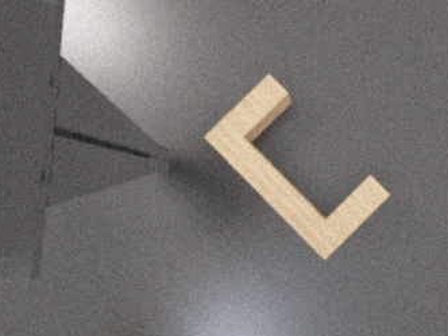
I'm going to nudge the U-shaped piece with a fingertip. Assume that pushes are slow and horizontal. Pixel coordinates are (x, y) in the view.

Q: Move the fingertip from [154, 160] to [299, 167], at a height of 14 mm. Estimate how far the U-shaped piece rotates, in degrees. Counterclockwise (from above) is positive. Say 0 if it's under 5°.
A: -31
